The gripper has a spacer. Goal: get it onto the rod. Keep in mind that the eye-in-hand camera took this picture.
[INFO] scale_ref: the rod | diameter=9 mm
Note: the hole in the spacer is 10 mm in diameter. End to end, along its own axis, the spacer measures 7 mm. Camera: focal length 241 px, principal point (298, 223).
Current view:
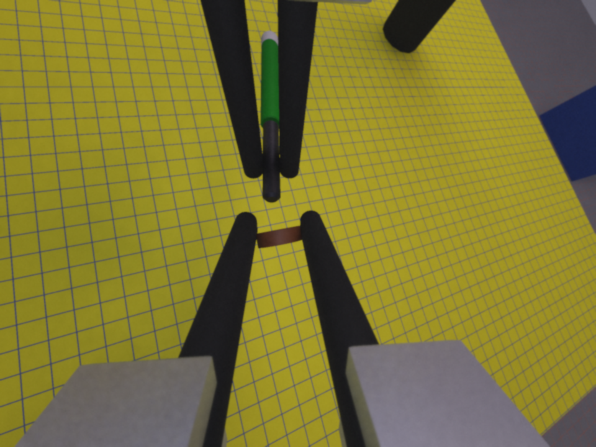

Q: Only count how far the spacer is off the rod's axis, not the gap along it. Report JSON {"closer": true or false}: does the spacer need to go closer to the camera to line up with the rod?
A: {"closer": true}

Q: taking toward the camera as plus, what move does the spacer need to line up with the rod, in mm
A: +4 mm

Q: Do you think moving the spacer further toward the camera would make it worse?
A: No

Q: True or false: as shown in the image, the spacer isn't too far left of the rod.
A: True

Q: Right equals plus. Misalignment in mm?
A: 3 mm

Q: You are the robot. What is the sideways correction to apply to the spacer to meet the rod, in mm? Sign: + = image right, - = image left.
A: -3 mm

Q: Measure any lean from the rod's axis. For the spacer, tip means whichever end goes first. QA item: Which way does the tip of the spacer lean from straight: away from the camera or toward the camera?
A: The tip leans 23° toward the camera.

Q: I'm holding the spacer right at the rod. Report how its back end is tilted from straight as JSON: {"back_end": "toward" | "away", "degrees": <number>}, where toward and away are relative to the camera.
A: {"back_end": "away", "degrees": 23}

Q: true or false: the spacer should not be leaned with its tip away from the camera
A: false

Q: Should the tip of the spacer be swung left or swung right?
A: It should be swung right.

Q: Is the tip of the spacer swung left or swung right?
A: It's swung left.
